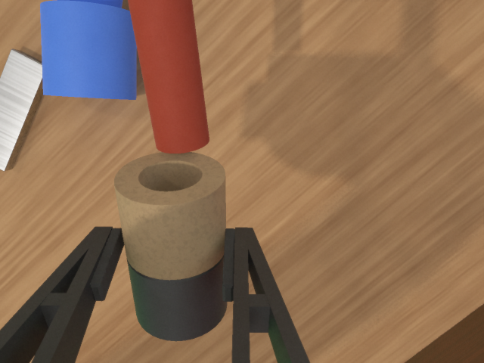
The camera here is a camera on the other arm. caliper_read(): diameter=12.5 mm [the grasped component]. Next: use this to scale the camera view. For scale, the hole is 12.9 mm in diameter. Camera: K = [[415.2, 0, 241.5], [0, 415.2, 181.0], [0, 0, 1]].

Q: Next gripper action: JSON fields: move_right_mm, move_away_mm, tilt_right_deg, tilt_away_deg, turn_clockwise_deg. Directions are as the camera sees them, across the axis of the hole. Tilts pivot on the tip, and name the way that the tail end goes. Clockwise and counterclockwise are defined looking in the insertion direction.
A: {"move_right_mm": -3.2, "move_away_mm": -14.0, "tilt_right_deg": 5, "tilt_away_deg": -3, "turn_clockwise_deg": 0}
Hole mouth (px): (170,175)
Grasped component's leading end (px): (182,142)
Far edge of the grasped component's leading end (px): (181,132)
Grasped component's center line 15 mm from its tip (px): (172,78)
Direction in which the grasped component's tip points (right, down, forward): [0.08, 0.88, 0.47]
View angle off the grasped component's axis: 68 degrees
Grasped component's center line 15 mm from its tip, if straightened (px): (178,78)
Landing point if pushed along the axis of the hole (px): (183,145)
